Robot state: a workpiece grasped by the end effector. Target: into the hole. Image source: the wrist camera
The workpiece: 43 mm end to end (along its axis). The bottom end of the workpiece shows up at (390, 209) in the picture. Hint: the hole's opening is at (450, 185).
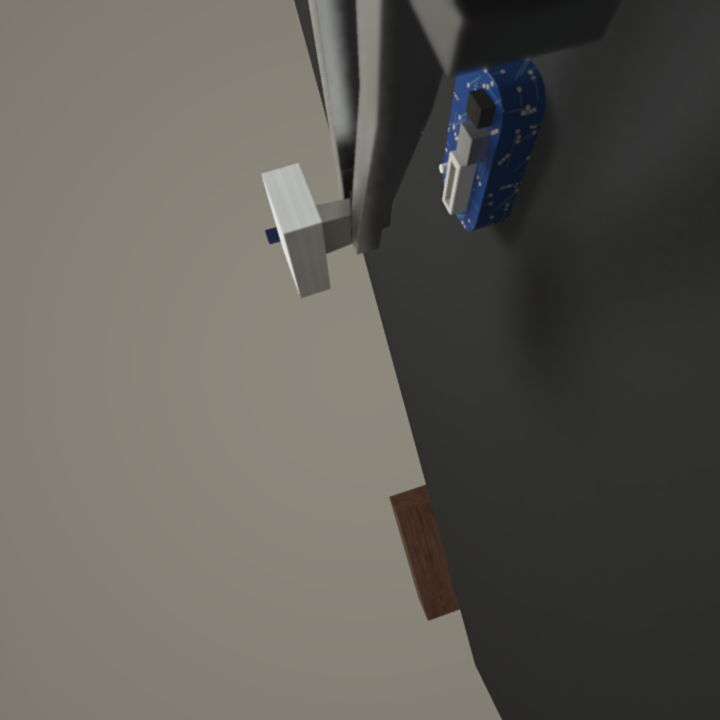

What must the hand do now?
Turn the workpiece 7.1° counterclockwise, as seen from its back end. Move the workpiece 3 mm up in the image and 2 mm away from the camera. Then push it straight in.
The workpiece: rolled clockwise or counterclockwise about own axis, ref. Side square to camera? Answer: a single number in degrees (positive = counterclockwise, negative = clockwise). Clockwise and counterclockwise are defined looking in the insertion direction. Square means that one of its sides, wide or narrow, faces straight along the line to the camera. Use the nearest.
35.5
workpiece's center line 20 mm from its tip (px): (340, 224)
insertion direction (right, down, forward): [0.95, -0.29, 0.09]
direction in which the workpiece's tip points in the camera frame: [0.94, -0.32, 0.11]
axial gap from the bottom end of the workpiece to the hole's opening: 26 mm
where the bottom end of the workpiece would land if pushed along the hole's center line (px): (453, 192)
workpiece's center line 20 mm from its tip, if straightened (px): (340, 223)
